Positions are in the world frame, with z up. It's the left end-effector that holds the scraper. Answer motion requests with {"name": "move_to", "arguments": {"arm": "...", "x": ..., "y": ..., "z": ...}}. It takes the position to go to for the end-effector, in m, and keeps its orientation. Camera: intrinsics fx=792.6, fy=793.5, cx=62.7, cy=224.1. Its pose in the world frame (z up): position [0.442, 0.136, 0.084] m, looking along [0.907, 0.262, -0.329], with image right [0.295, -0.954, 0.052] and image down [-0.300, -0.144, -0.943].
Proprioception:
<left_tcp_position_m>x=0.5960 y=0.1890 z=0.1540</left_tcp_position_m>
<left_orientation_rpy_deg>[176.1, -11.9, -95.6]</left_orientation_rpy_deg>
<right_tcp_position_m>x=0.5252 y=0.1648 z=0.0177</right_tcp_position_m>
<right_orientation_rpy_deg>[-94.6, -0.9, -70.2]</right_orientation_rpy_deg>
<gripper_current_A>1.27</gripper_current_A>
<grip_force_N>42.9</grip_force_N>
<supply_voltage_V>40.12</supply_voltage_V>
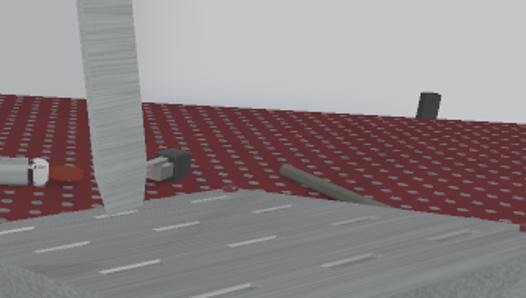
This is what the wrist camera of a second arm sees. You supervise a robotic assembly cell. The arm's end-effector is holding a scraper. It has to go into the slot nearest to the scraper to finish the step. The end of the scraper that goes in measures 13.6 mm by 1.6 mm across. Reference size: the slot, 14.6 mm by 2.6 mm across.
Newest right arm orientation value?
[-94.6, -0.9, -70.2]

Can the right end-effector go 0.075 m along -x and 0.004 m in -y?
{"name": "move_to", "arguments": {"arm": "right", "x": 0.4502, "y": 0.1608, "z": 0.0177}}
